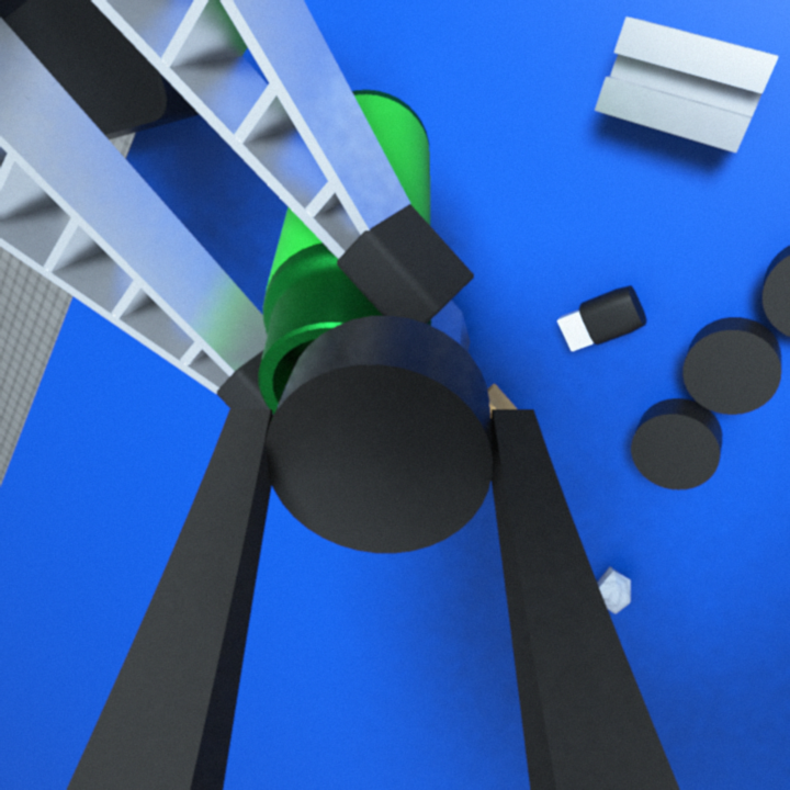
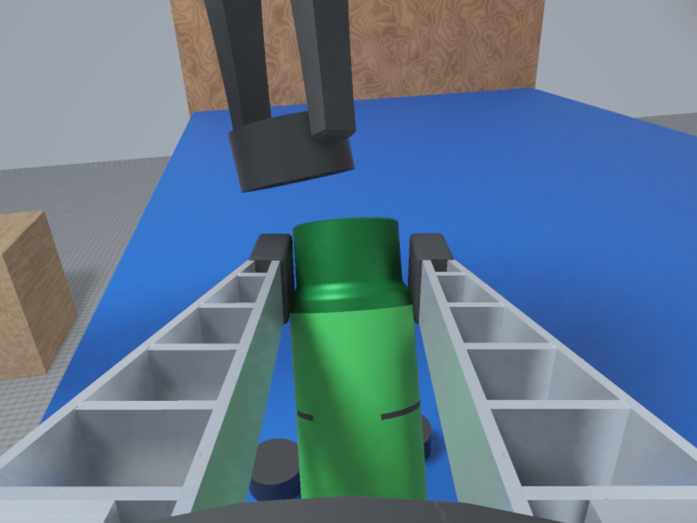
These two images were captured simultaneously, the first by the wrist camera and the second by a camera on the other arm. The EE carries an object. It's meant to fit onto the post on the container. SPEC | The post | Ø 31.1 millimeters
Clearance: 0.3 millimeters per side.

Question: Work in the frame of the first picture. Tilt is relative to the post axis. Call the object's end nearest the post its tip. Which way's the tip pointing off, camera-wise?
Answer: Away from the camera.
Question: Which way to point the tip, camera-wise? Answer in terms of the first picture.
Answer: Toward the camera.
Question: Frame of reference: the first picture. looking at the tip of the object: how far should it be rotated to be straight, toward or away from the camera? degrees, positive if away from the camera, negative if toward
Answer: -12°
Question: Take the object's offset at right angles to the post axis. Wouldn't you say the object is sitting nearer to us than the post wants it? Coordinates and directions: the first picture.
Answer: Yes
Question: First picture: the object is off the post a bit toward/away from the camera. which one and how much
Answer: toward, 9.6 mm
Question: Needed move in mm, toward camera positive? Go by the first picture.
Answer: -9.6 mm
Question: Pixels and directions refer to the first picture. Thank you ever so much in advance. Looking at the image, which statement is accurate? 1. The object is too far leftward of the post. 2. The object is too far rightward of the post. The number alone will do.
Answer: 2
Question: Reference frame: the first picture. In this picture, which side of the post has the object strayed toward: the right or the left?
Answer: It has strayed toward the right.
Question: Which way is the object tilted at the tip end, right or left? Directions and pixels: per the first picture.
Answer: Right
